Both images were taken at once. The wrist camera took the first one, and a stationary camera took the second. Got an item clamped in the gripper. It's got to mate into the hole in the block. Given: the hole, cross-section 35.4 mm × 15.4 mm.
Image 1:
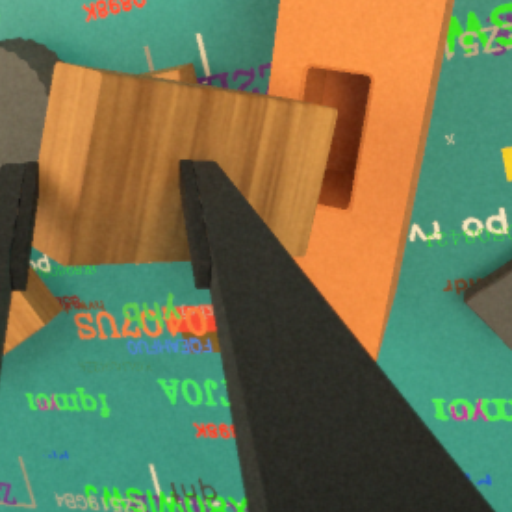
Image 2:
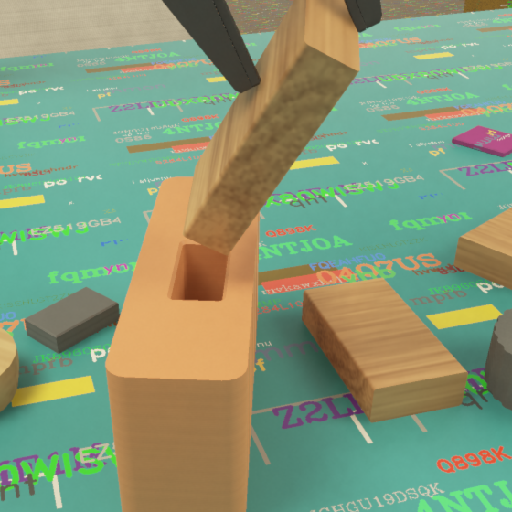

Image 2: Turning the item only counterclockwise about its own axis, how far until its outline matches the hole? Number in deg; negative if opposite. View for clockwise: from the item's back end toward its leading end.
-2
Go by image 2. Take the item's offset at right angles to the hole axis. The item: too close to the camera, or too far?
Too far
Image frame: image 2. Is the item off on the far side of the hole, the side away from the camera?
Yes
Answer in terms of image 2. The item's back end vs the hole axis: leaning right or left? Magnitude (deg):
27° right
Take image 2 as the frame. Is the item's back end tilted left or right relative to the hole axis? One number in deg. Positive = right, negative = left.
27
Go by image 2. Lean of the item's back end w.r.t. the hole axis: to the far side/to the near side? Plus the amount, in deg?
16° to the near side
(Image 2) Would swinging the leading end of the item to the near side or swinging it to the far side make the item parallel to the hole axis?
Near side
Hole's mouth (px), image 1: [327, 140]
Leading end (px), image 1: [295, 176]
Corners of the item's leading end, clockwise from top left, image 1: [286, 97], [338, 108], [305, 258], [256, 238]
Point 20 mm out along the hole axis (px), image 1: [310, 162]
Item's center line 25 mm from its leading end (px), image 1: [221, 171]
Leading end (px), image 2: [211, 208]
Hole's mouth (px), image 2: [201, 268]
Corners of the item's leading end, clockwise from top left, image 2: [196, 163], [238, 183], [228, 256], [182, 235]
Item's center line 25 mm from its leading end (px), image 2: [251, 147]
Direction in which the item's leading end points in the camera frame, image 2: [-0.43, 0.56, 0.71]
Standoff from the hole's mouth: 18.5 mm
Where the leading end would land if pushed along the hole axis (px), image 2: [212, 261]
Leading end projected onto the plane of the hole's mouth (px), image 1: [312, 154]
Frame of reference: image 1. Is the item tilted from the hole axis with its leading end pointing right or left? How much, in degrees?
27° right
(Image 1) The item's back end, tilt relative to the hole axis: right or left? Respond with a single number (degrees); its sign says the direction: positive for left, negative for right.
27
